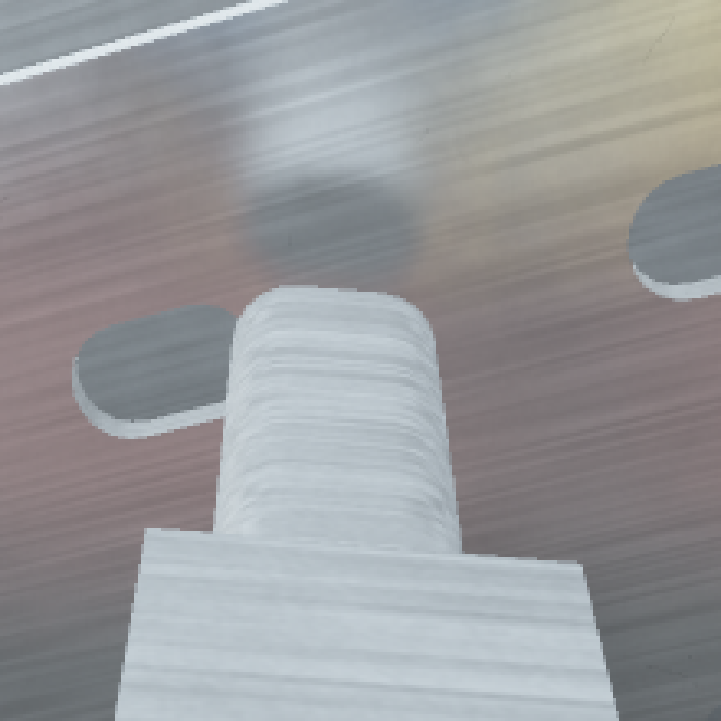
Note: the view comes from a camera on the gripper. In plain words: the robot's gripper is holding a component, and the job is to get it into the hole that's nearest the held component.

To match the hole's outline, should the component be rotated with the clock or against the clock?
against
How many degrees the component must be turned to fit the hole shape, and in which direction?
19° counterclockwise
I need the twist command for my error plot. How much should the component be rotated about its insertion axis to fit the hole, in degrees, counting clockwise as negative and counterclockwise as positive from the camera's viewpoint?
19°
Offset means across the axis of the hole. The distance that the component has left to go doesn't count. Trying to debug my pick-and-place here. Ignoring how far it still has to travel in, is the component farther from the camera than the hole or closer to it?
Closer
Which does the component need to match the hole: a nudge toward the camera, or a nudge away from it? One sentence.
It needs a nudge away from the camera.
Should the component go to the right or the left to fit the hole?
It should go to the left.
